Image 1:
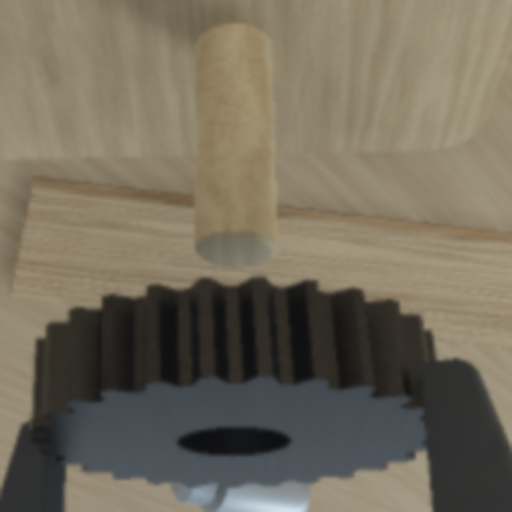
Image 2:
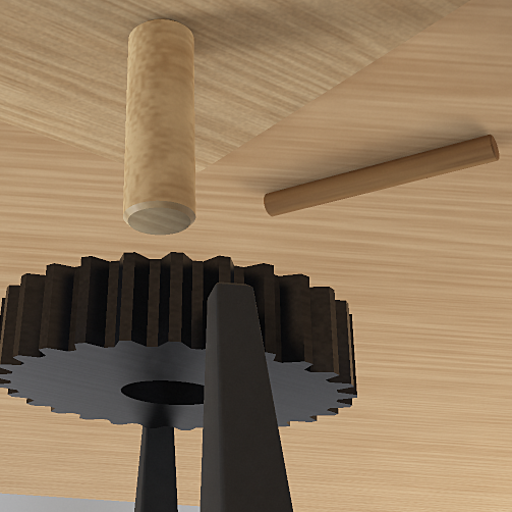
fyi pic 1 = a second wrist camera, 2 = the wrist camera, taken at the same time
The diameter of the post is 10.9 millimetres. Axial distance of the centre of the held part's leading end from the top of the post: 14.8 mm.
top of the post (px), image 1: (235, 253)
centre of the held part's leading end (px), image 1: (229, 355)
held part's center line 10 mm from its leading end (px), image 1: (233, 435)
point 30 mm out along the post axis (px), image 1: (238, 483)
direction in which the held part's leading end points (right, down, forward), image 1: [0.02, -0.88, 0.48]
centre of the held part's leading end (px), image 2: (172, 317)
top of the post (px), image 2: (159, 221)
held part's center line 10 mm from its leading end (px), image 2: (170, 387)
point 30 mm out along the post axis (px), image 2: (157, 424)
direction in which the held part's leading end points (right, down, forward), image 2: [0.08, -0.89, 0.44]
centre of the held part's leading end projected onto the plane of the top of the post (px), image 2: (172, 223)
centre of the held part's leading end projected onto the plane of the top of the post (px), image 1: (228, 247)
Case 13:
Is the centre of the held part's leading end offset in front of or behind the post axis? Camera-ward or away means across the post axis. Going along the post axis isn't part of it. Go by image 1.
in front
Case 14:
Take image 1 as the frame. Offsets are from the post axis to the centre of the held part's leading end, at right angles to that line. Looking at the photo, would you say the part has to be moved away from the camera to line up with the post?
Yes
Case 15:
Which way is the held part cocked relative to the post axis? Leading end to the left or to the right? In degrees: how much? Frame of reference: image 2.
1 degree right
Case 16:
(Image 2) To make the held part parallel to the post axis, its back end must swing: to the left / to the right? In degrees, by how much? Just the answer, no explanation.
1 degree right
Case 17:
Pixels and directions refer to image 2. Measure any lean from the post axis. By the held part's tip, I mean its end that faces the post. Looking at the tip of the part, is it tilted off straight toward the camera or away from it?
Toward
